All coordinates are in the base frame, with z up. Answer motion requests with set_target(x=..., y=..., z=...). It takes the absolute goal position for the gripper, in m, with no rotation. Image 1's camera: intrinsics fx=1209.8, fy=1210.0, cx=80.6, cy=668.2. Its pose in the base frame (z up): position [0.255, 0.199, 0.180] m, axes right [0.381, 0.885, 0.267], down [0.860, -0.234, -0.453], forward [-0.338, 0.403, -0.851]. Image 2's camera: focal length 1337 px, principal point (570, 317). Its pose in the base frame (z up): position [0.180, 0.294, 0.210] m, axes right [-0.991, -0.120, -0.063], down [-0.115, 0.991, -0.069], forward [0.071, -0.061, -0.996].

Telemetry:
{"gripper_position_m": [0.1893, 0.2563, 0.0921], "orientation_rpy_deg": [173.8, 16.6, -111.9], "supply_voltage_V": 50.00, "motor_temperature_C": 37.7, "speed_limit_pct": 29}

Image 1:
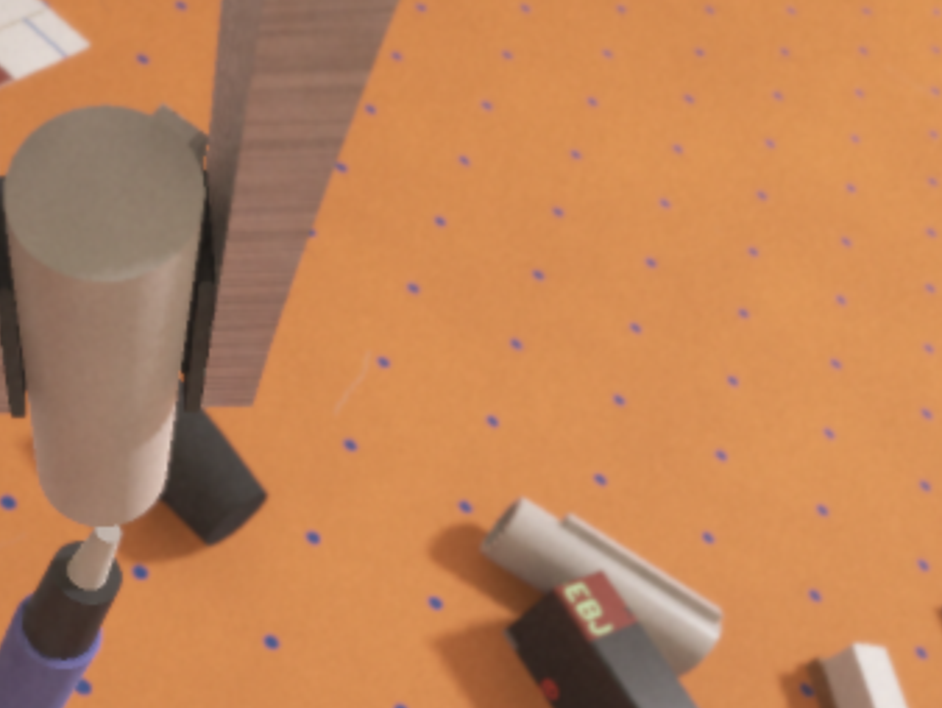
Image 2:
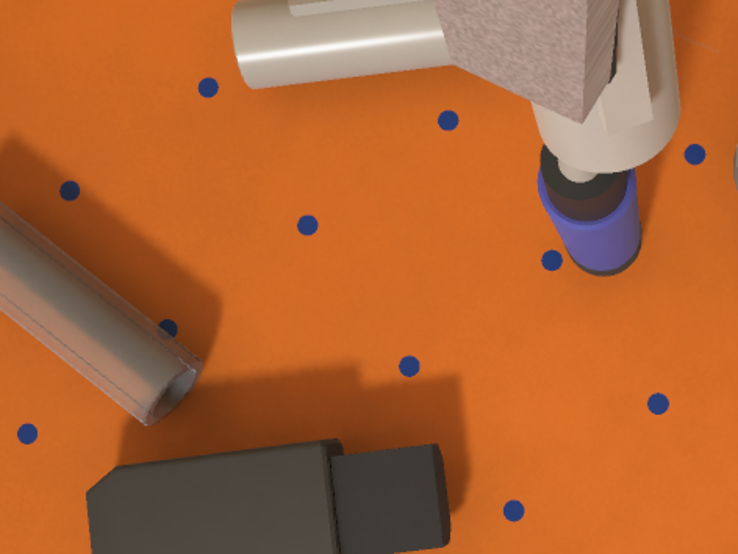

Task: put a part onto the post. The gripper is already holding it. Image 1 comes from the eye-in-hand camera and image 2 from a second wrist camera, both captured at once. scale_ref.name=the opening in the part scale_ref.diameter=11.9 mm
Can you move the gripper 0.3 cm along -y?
set_target(x=0.1893, y=0.2533, z=0.0921)
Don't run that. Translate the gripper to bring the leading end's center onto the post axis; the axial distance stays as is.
set_target(x=0.1931, y=0.2583, z=0.0921)
